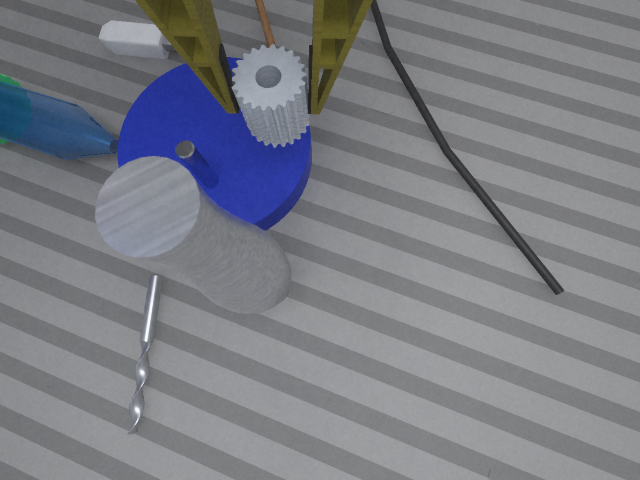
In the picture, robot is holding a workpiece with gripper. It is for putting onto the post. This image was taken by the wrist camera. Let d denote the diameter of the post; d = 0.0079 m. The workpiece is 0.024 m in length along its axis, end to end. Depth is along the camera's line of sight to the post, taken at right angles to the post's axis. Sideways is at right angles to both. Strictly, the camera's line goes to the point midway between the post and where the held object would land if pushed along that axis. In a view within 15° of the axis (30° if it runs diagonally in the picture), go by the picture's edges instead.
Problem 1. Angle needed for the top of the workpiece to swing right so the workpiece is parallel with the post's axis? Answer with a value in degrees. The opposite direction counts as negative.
0
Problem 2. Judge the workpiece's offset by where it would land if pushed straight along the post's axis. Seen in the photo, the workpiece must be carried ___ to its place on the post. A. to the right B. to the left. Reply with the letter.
B
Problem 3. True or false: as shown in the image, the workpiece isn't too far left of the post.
True
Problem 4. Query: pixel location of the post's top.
x=184, y=148
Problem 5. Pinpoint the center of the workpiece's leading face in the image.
x=278, y=118
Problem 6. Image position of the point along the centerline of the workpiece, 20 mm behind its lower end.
x=270, y=84
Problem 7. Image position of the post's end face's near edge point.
x=187, y=155
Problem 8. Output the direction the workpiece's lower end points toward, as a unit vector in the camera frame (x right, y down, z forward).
[0.04, 0.23, 0.97]
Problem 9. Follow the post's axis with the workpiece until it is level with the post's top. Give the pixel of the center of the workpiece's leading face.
x=281, y=129
